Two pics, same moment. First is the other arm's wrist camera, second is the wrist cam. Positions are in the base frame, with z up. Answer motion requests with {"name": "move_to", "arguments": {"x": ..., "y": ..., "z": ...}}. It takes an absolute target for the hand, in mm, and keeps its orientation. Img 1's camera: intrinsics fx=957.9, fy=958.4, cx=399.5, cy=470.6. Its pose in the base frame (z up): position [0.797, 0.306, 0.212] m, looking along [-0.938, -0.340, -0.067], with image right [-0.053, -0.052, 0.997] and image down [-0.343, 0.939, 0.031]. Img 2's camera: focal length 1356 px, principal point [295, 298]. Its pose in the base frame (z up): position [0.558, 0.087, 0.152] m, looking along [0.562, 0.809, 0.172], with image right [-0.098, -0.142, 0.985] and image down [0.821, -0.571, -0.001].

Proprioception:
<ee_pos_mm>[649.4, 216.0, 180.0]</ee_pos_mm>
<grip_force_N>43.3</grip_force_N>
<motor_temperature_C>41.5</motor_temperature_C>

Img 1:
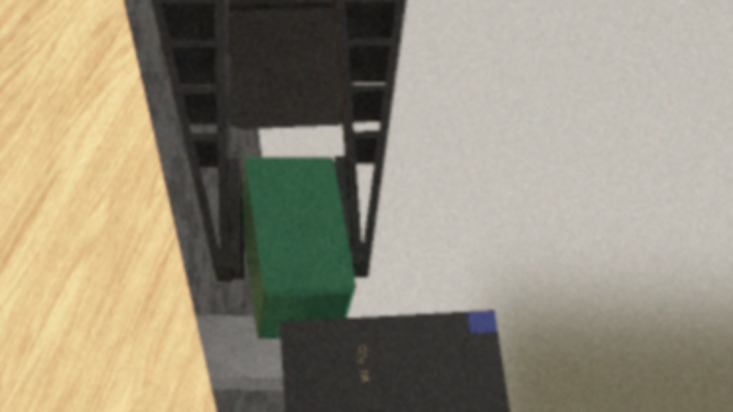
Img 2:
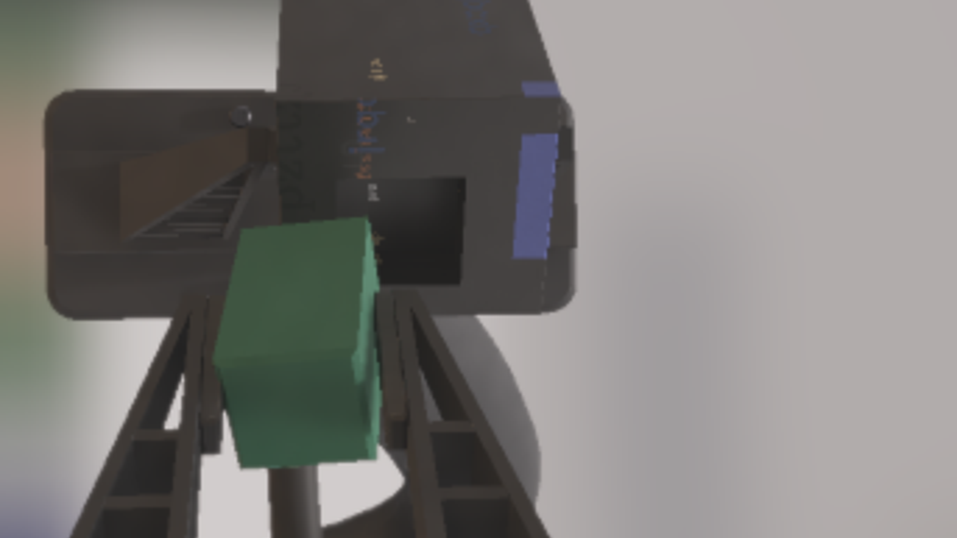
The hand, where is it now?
[649.4, 216.0, 180.0]
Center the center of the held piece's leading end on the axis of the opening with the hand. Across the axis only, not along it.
{"name": "move_to", "arguments": {"x": 647.1, "y": 214.3, "z": 190.7}}
